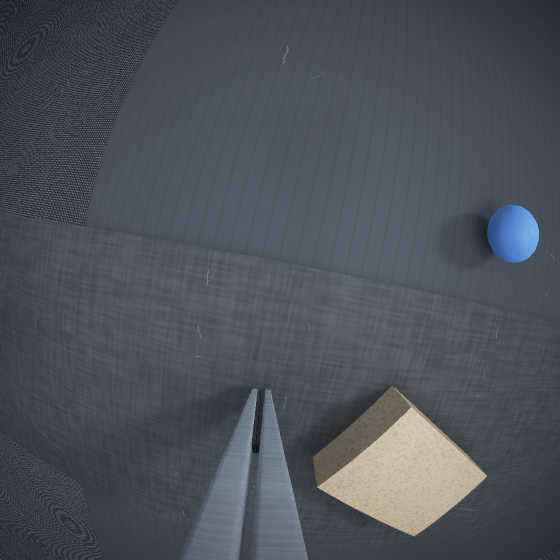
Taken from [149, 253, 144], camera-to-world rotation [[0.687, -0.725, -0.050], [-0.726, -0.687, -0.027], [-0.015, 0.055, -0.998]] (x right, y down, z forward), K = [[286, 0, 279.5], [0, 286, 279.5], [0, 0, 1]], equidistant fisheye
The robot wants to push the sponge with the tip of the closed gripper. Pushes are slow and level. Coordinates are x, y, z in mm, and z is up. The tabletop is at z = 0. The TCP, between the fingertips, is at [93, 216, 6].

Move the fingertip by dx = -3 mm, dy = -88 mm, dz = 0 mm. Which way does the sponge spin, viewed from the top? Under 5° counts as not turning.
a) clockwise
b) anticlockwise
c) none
b

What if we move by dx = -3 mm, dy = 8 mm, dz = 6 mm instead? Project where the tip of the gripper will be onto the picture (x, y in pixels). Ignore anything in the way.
[244, 392]

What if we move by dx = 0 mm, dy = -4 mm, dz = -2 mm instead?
[266, 395]
